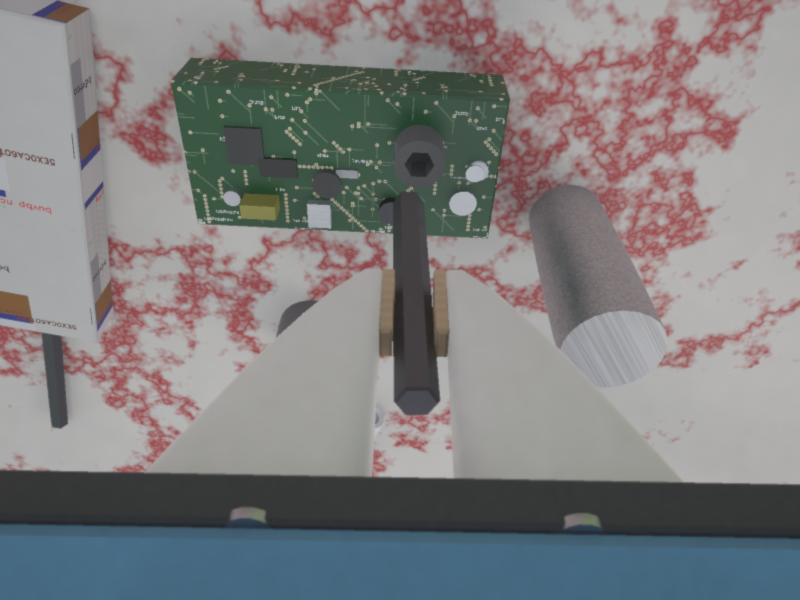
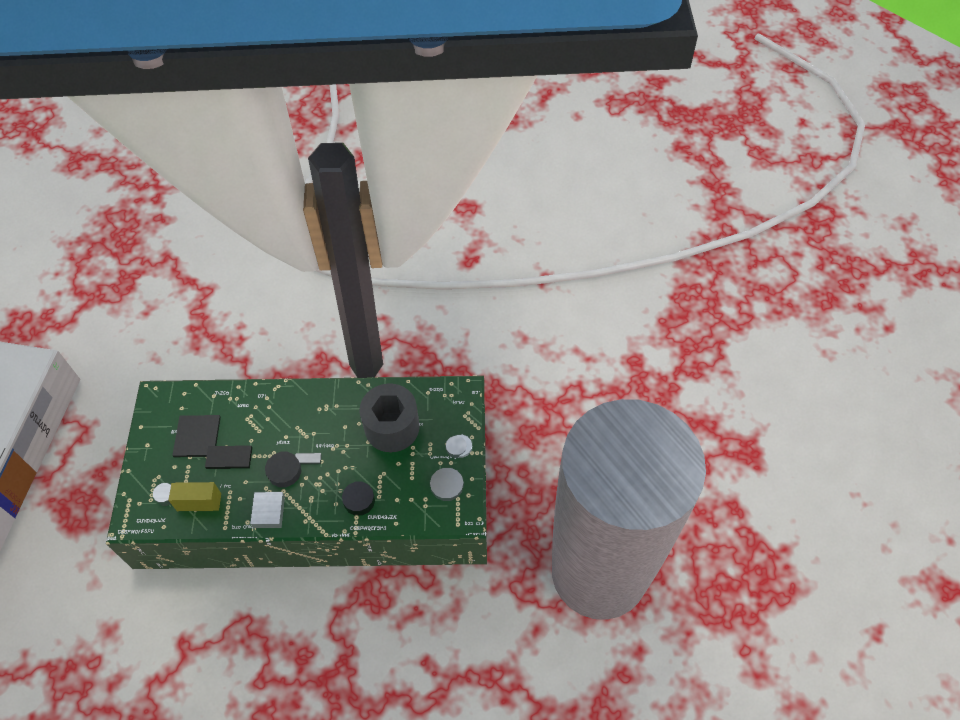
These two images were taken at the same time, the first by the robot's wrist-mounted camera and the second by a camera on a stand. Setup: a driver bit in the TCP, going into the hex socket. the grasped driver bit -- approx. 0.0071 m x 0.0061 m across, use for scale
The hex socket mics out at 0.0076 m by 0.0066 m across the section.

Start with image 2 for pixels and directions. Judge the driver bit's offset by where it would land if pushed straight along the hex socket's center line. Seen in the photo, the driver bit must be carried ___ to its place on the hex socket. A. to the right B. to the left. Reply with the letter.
A
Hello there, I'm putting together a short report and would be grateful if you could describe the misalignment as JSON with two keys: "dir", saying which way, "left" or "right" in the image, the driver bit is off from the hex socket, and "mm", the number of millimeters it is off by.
{"dir": "left", "mm": 3}
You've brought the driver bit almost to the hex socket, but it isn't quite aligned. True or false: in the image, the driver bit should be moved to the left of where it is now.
False
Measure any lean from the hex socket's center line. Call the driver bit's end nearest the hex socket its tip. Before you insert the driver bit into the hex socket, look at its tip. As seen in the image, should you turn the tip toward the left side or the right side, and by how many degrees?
The right side, 2 degrees
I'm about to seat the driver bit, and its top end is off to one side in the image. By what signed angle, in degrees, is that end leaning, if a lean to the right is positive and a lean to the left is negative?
2°
